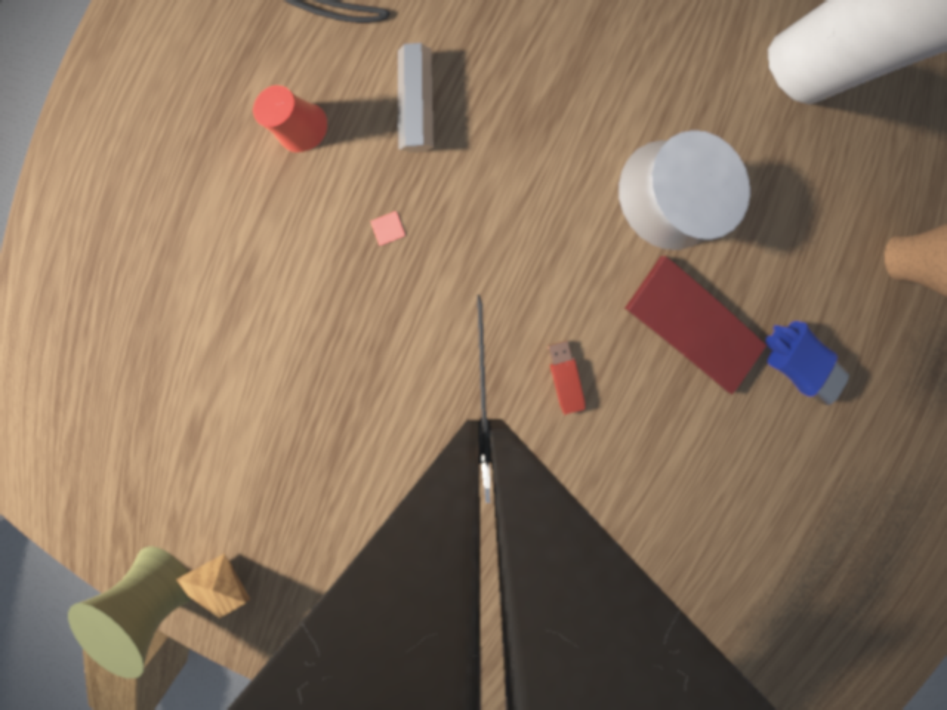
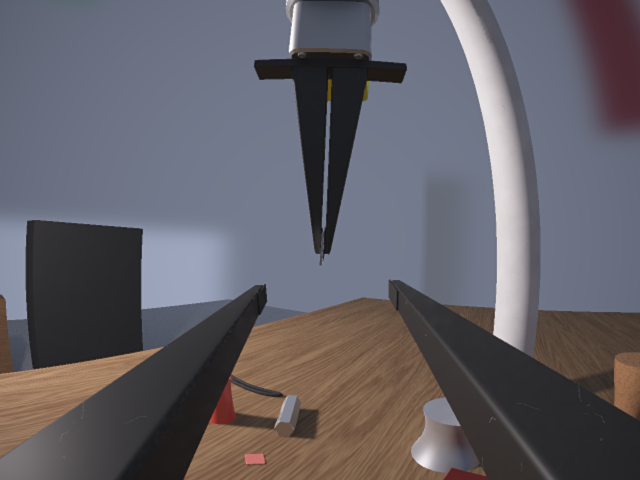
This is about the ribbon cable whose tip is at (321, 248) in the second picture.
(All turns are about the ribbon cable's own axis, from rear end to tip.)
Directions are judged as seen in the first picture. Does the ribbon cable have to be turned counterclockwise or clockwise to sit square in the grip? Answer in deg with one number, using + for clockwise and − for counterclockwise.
1.9
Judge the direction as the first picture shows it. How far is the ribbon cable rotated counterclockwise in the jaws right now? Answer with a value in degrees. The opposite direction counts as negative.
1.9
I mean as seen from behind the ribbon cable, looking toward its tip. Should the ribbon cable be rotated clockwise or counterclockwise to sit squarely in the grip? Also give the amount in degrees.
Clockwise, 1.9 deg
